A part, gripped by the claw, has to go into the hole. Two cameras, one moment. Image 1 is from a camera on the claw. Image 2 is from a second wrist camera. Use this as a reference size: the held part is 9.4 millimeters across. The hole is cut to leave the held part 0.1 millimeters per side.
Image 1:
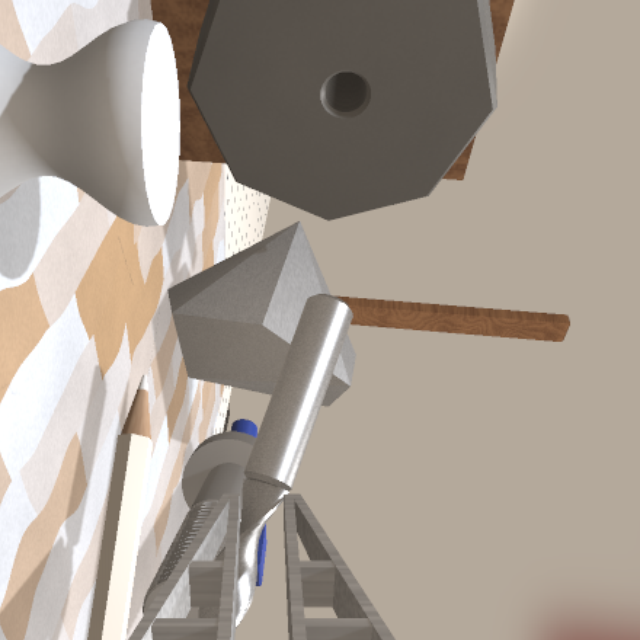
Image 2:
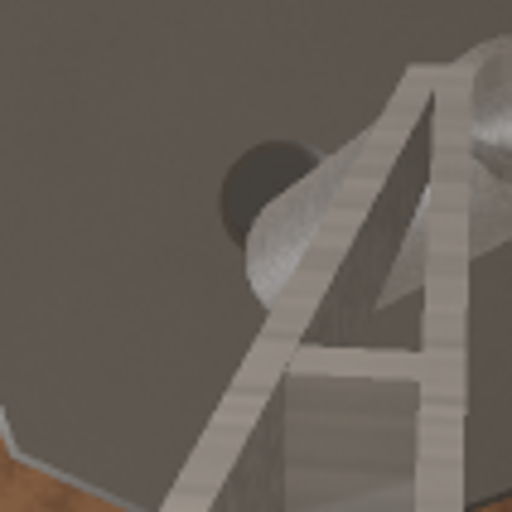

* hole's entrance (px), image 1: x=345, y=95
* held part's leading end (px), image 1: x=331, y=304
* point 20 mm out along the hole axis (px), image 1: x=339, y=155
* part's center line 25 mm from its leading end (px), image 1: x=288, y=423
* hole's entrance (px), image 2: x=283, y=202
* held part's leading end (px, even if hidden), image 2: x=311, y=262
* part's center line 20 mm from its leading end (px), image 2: x=415, y=195
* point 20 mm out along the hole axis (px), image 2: x=295, y=214
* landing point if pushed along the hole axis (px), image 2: x=270, y=213
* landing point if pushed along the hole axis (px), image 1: x=351, y=91
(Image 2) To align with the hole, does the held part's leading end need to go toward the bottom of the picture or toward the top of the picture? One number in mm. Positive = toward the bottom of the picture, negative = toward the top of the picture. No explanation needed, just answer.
-1.0
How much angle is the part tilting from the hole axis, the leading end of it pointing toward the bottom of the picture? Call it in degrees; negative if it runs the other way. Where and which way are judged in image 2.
15
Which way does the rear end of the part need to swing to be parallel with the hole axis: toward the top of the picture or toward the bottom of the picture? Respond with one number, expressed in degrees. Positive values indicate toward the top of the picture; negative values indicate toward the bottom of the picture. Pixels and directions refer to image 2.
-15
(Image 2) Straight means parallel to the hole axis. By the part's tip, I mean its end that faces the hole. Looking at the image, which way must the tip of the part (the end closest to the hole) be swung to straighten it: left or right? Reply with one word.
right
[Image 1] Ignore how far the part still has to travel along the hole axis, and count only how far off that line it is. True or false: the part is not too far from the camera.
True
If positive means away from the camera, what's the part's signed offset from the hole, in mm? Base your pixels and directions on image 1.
-1.0 mm
